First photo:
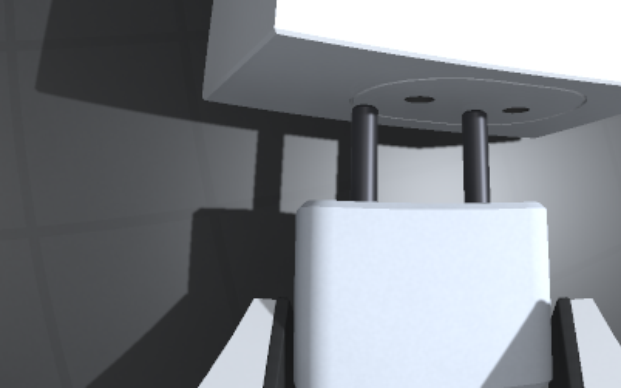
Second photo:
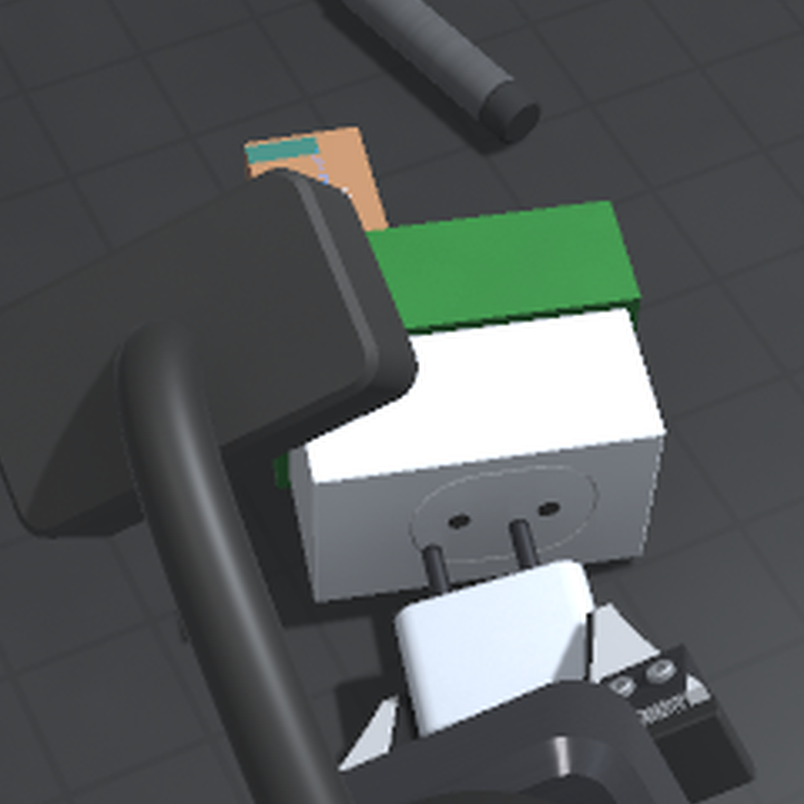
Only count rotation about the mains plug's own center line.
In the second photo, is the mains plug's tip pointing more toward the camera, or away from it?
Away
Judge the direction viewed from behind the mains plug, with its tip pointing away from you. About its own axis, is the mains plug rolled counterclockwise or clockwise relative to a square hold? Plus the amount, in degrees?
14.1° clockwise
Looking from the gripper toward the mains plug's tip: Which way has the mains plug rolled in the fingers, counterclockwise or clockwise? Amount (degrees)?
14.1° clockwise
